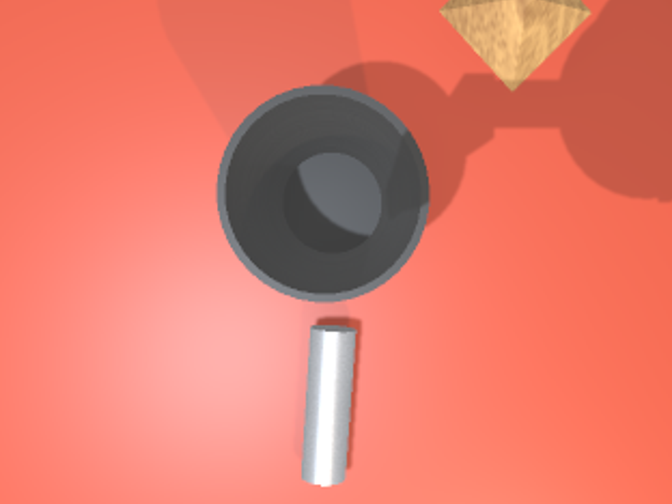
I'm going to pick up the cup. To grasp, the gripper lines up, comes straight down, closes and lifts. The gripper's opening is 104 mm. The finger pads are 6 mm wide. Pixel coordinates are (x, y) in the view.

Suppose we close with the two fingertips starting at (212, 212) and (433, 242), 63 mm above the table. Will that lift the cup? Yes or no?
Yes
